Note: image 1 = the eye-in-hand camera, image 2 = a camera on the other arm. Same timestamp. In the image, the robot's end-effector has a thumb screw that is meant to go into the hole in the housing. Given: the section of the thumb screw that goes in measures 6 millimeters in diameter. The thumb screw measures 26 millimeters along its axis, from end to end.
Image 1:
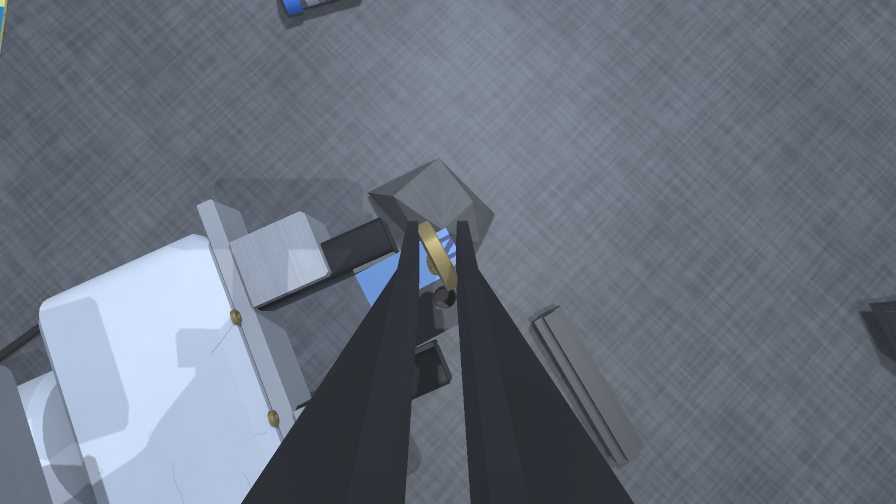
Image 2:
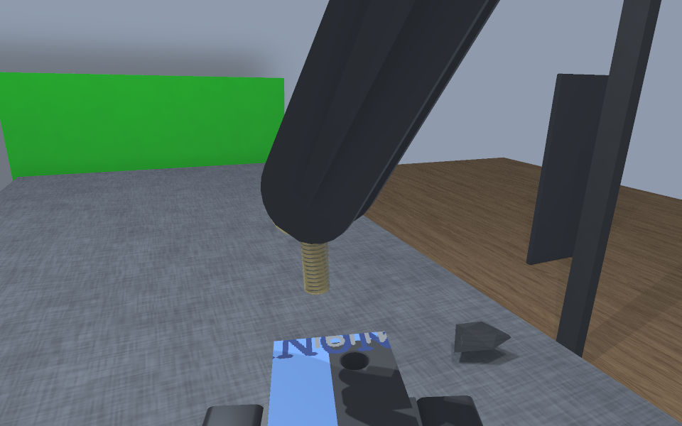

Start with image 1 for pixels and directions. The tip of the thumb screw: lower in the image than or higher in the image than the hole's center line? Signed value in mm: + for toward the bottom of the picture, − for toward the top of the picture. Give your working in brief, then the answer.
Tip at (437, 265), hole at (444, 297)
Gap along the axis ≈ 18.7 mm
Pushed straight in, it lands at (437, 272)
Its miss has a component of 24.2 px toward the top of the picture
Scale that way ≈ 3.15 px/mm
Offset = 24.2 / 3.15 = 7.7 mm
Answer: -7.7

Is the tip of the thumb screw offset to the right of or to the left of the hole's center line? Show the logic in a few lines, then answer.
Tip at (437, 265), hole at (444, 297)
Gap along the axis ≈ 18.7 mm
Pushed straight in, it lands at (437, 272)
Its miss has a component of 7.0 px to the left
Scale that way ≈ 3.15 px/mm
Offset = 7.0 / 3.15 = 2.2 mm
Answer: Left

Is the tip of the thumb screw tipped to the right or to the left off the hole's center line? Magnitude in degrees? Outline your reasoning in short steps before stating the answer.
Tip at (437, 265)
20 mm back along its center line: (437, 255)
If it were straight, that would be at (437, 255)
The difference has a component of 0.2 px to the left
At about 4.02 px/mm, that's 0.2 / 4.02 = 0.0 mm
Its rear end leans asin(0.0 / 20) = 0° that way
Answer: 0°
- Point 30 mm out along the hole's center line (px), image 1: (446, 289)
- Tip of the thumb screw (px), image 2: (317, 288)
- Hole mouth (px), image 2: (354, 360)
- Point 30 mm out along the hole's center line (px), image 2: (350, 242)
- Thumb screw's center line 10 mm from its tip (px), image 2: (314, 248)
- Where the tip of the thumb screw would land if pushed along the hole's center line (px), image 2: (321, 358)

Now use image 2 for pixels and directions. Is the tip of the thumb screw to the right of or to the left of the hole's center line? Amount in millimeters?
7.9 mm left

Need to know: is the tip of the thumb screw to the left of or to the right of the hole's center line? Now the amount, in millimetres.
7.9 mm left
